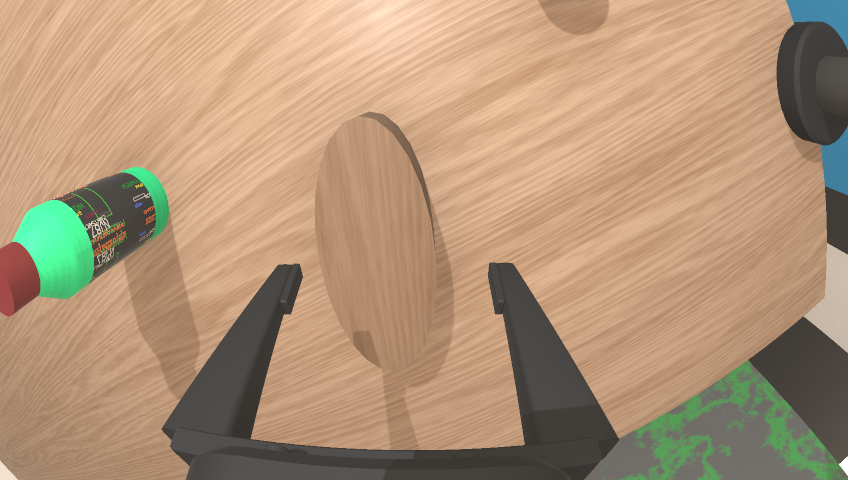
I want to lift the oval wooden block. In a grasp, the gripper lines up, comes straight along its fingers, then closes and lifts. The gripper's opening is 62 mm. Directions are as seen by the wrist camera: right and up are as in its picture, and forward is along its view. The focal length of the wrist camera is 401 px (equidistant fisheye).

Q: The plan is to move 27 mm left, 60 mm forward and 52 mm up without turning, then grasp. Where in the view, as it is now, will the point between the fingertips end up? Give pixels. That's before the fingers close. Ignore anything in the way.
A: (347, 153)

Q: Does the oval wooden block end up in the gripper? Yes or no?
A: No

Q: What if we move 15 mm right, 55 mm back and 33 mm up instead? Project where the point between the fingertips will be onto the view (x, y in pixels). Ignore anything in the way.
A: (451, 117)

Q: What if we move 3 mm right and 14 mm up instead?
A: (403, 227)

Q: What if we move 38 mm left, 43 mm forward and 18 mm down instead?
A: (316, 302)

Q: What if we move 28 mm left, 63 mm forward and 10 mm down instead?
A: (346, 280)
